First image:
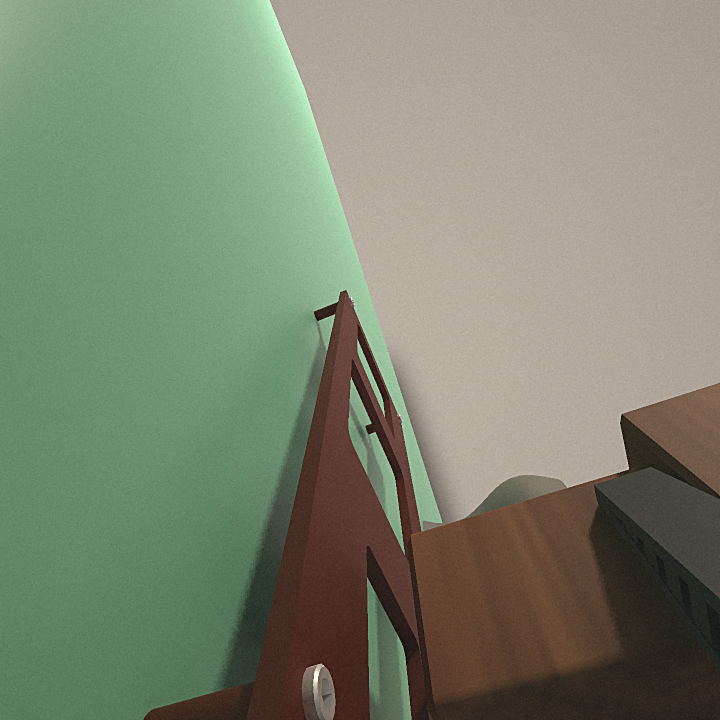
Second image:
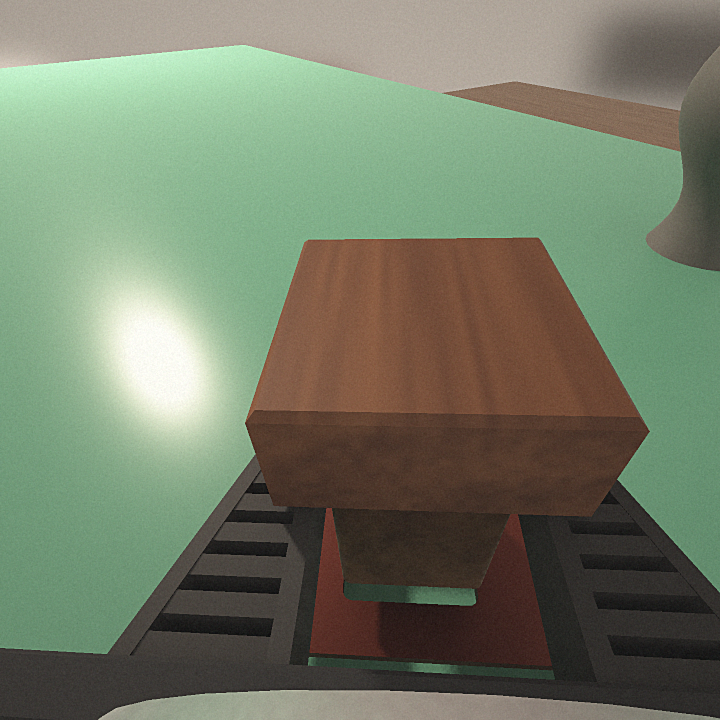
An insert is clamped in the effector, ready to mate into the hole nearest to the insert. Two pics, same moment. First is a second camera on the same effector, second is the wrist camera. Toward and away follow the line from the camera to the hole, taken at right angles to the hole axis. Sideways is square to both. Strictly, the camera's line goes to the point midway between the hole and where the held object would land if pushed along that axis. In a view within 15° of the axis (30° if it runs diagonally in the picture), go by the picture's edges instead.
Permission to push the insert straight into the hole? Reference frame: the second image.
Yes. It's lined up and straight, so slide it straight in.

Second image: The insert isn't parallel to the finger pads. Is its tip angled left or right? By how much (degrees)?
0°

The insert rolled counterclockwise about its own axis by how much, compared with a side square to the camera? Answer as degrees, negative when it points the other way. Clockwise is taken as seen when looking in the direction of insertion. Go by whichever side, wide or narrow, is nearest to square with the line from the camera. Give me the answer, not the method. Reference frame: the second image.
7
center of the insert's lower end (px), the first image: [441, 664]
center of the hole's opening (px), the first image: [401, 676]
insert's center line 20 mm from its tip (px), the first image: [563, 634]
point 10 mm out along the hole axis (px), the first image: [459, 660]
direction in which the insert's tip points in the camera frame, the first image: [-0.93, 0.34, 0.14]
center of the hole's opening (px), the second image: [407, 535]
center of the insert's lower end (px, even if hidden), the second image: [409, 521]
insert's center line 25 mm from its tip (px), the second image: [414, 460]
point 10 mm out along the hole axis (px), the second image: [409, 515]
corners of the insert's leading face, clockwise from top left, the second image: [356, 470], [460, 473], [475, 584], [348, 579]
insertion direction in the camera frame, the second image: [0.04, 0.75, 0.67]
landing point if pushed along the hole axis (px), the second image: [408, 535]
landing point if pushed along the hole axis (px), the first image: [401, 675]

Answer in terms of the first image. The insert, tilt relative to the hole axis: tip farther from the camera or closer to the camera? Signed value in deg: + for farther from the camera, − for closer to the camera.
0
